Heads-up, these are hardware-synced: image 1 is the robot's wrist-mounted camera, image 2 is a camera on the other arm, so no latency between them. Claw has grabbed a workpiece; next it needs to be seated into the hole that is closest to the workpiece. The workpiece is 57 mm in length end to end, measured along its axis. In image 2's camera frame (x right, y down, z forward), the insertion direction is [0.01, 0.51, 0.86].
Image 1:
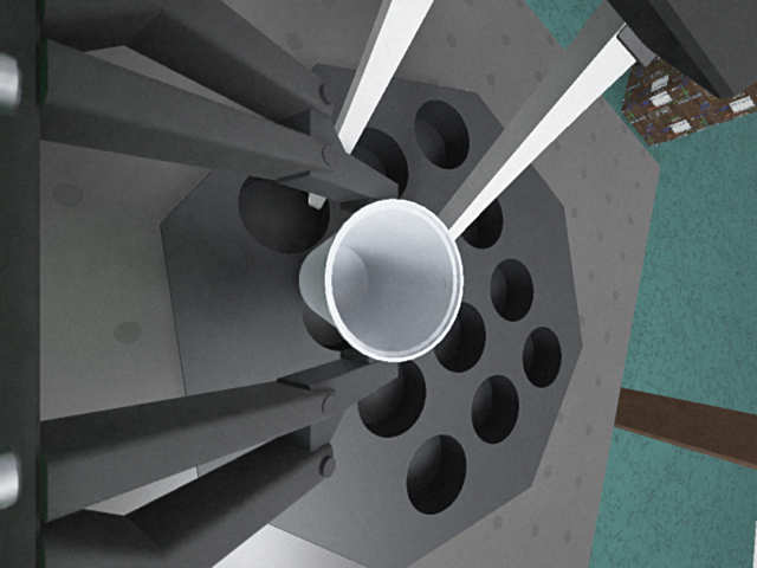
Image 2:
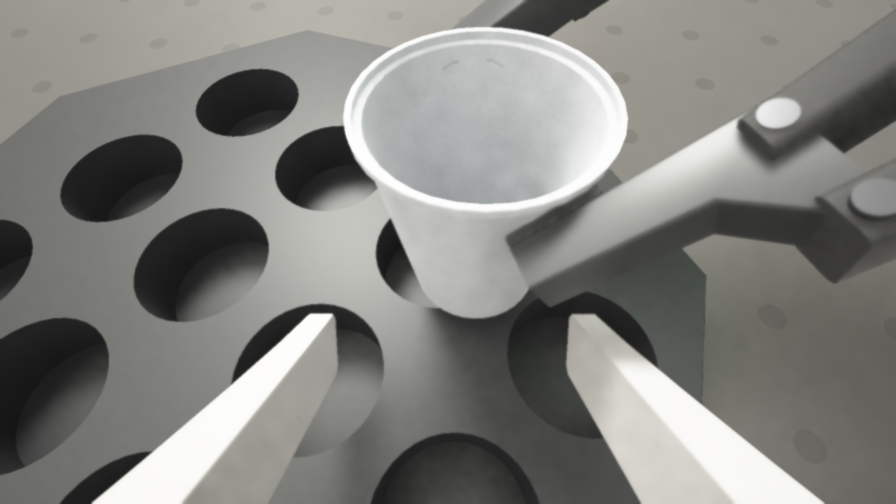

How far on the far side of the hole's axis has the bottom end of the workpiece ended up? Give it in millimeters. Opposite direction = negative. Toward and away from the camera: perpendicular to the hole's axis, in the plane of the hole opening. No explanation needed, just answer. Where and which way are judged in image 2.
-10
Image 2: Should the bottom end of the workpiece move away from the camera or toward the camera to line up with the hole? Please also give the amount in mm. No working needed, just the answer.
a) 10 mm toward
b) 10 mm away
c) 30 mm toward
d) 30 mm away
b
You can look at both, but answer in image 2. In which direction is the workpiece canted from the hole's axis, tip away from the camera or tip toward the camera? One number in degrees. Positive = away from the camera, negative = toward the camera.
-3
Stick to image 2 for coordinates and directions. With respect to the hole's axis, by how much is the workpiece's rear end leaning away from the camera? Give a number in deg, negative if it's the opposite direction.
3
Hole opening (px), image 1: (343, 308)
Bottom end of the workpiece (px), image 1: (335, 280)
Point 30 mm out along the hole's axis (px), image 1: (371, 309)
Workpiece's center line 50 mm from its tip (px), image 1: (391, 280)
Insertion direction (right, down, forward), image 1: [-0.47, 0.05, 0.88]
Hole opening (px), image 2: (439, 248)
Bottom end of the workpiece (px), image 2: (474, 264)
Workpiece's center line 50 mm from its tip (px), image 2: (481, 130)
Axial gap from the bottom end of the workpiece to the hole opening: 8 mm
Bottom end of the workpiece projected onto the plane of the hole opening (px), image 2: (473, 276)
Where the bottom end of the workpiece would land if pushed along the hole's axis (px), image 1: (330, 281)
